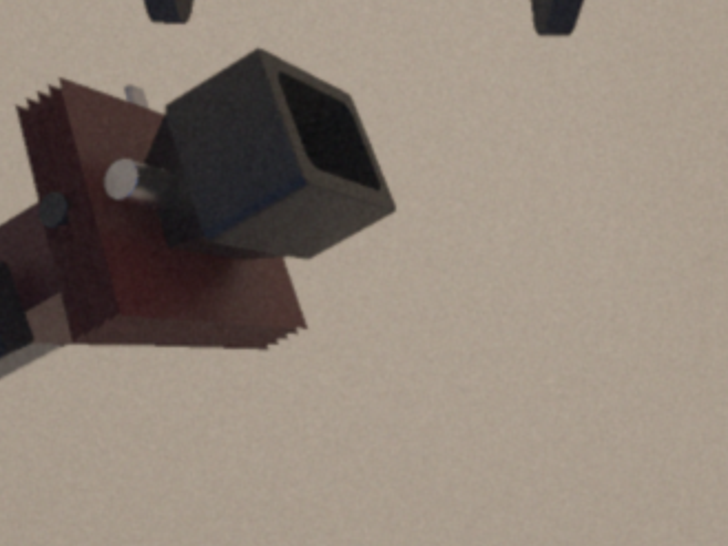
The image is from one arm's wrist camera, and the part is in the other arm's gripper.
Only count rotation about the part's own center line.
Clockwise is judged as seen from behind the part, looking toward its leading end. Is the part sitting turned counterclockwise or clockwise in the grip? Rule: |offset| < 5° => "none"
Counterclockwise
